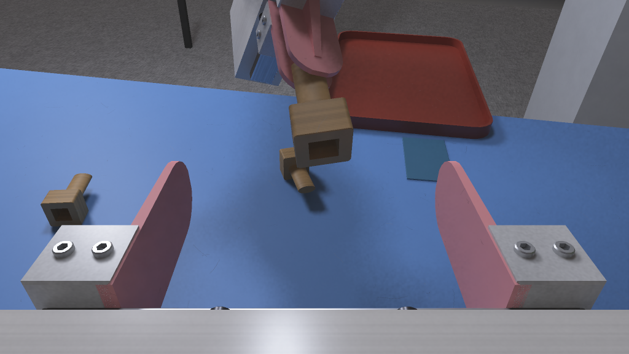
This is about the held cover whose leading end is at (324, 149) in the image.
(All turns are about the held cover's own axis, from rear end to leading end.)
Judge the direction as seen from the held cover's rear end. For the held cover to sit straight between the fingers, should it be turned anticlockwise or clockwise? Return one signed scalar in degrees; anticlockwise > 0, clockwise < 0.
+26

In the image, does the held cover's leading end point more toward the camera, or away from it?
Toward

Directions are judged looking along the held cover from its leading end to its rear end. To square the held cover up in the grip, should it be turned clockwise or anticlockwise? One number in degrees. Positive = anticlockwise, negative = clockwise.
-26

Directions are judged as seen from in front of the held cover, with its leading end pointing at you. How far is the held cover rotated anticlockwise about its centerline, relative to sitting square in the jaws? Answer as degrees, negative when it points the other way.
+26
